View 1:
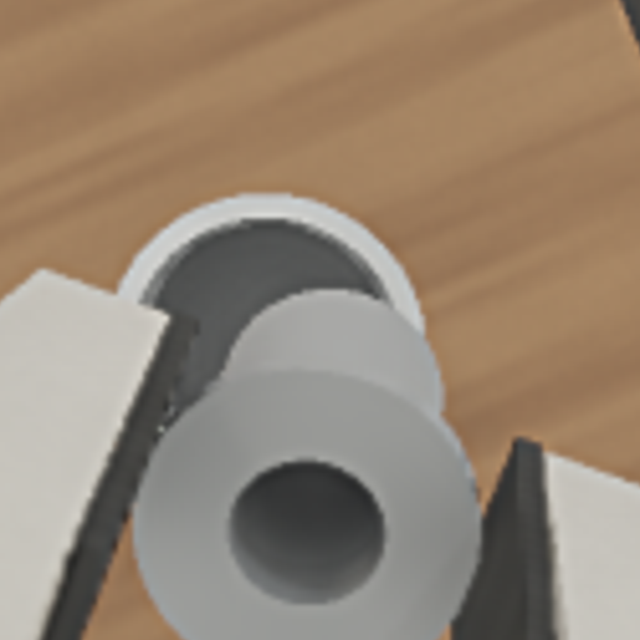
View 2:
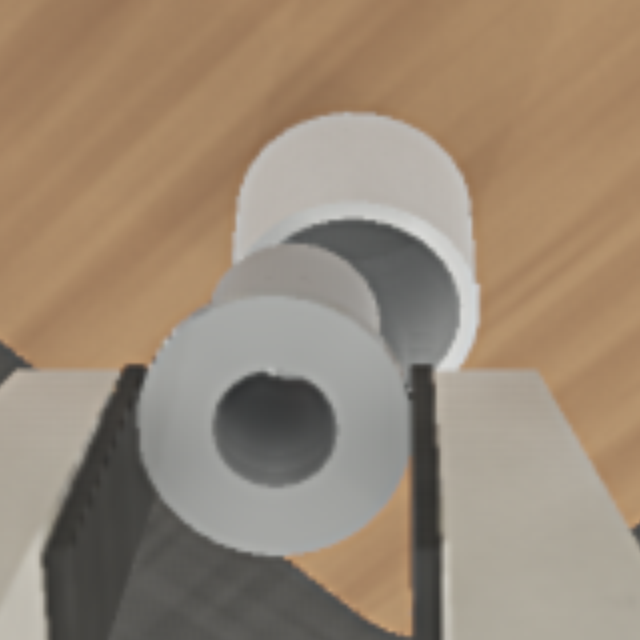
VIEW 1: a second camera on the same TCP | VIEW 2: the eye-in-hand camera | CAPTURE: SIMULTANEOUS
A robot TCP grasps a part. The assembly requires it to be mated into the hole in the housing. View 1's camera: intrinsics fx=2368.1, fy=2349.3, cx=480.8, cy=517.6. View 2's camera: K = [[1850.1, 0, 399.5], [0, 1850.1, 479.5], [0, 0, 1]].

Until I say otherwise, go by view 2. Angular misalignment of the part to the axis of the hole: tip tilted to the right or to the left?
Right
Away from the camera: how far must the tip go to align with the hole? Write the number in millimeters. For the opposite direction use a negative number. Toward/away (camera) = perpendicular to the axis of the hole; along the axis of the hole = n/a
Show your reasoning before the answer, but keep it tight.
Tip at [293, 328], hole at [353, 313]
Gap along the axis ≈ 3.1 mm
Pushed straight in, it lands at [294, 304]
Its miss has a component of 6.2 px nearer to the camera
Scale that way ≈ 11.63 px/mm
Offset = 6.2 / 11.63 = 0.5 mm
Answer: 0.5
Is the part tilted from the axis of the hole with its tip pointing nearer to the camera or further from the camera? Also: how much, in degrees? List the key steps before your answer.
If it were straight, the part would be seen about 33° from end-on
It's seen about 17° from end-on
Its back end leans 33 - 17 = 16° nearer to the camera, so its tip points further from the camera
Answer: Further, 16°
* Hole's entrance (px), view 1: [266, 354]
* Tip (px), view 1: [332, 394]
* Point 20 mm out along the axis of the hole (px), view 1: [265, 369]
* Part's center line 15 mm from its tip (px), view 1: [315, 487]
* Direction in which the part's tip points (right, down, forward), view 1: [0.00, -0.37, 0.93]
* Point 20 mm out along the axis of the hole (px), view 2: [351, 480]
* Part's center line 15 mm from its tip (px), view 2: [280, 396]
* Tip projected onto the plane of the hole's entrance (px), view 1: [331, 391]
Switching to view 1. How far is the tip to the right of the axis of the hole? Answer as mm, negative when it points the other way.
3.7
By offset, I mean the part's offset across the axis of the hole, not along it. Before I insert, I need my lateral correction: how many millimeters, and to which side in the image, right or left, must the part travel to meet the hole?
3.7 mm, left
